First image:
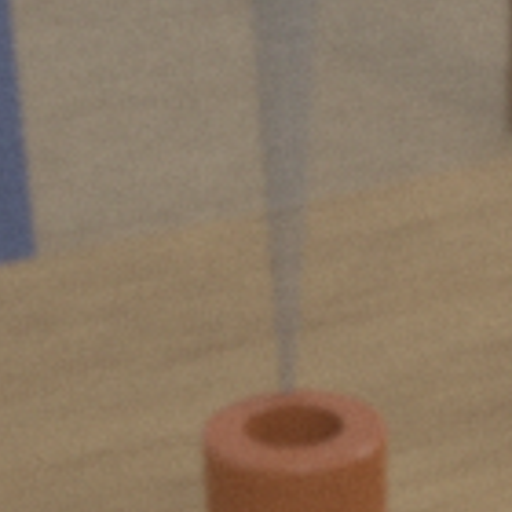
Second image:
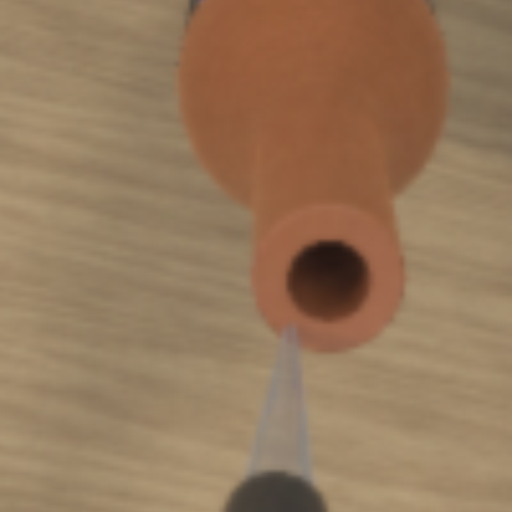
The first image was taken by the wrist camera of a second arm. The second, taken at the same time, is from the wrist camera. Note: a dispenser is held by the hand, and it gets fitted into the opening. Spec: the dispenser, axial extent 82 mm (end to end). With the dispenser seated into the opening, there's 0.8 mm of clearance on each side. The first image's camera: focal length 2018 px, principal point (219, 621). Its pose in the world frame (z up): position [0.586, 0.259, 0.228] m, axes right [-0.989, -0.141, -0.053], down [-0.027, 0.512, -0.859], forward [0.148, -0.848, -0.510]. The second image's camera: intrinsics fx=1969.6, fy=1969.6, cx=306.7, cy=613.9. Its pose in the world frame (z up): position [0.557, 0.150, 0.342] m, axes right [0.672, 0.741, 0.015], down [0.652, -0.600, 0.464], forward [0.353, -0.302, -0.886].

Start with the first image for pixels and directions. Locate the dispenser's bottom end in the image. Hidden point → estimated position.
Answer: (287, 392)

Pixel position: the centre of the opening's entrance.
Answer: (293, 426)

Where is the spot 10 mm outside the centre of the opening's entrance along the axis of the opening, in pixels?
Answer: (289, 308)

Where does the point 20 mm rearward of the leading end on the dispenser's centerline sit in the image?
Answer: (286, 154)

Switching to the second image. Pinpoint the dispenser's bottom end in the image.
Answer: (290, 331)

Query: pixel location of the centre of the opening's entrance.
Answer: (328, 281)

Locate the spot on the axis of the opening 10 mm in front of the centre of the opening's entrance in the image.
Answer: (331, 315)

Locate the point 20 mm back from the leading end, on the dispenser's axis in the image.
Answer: (285, 405)

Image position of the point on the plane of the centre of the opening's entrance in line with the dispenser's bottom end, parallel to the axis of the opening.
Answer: (290, 330)

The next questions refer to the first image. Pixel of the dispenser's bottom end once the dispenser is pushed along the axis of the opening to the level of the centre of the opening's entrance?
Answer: (287, 394)

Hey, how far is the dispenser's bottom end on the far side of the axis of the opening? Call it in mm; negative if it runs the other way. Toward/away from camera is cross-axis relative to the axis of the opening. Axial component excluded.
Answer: 6

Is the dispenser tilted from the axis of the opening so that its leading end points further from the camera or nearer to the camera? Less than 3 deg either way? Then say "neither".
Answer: neither

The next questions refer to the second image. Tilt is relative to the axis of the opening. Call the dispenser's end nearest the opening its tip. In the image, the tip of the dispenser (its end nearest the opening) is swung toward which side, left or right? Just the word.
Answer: right
